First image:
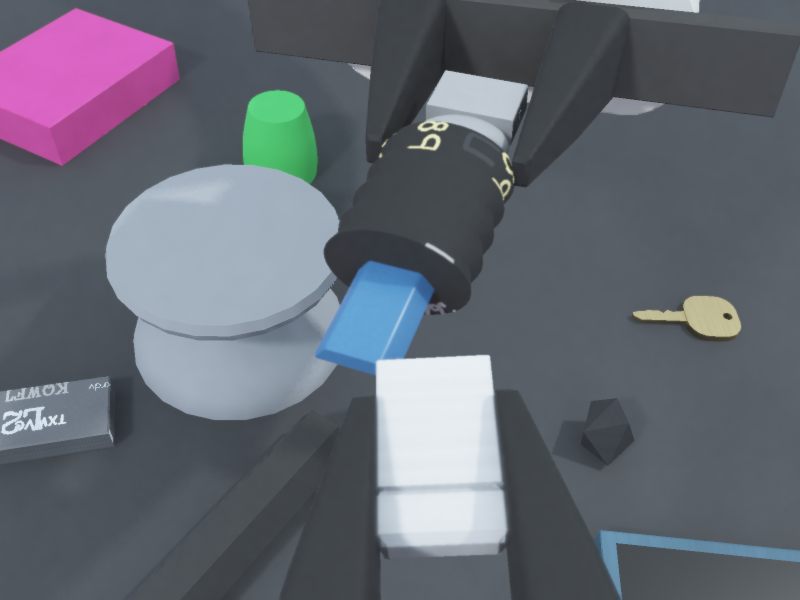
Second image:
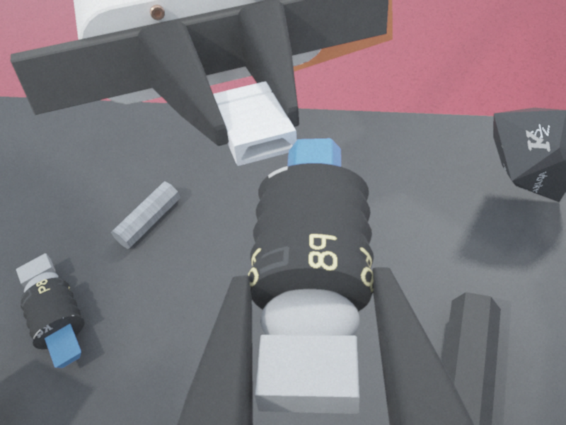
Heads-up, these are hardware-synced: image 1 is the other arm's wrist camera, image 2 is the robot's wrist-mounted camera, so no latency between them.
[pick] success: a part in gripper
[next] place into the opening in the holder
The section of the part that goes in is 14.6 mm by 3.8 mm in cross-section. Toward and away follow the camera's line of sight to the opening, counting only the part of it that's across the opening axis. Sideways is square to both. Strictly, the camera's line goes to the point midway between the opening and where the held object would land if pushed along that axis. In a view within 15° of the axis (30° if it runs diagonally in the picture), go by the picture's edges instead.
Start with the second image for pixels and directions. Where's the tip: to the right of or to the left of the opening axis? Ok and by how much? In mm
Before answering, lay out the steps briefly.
Tip at (314, 144), opening at (266, 148)
Gap along the axis ≈ 2.7 mm
Pushed straight in, it lands at (311, 138)
Its miss has a component of 43.5 px to the right
Scale that way ≈ 3.58 px/mm
Offset = 43.5 / 3.58 = 12.2 mm
Answer: 12.2 mm right

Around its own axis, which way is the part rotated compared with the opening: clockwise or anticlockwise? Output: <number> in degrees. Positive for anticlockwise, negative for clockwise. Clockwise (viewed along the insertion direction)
1

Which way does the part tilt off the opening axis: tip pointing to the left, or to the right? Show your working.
Tip at (314, 144)
50 mm back along its center line: (310, 289)
If it were straight, that would be at (395, 273)
The difference has a component of 81.9 px to the left
At about 4.63 px/mm, that's 81.9 / 4.63 = 17.7 mm
Its back end leans asin(17.7 / 50) = 21° that way, so its tip points to the right
Answer: Right

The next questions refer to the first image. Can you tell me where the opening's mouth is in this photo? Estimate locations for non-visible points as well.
(433, 370)

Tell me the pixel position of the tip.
(352, 362)

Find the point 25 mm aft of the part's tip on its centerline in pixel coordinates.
(405, 254)

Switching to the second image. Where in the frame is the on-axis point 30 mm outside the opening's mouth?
(302, 219)

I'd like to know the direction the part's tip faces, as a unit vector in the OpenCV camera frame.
[0.06, -0.71, 0.70]

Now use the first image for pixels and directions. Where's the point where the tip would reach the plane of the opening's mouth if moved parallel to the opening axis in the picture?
(351, 376)

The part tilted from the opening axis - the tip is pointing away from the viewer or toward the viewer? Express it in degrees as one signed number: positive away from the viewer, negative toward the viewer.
0
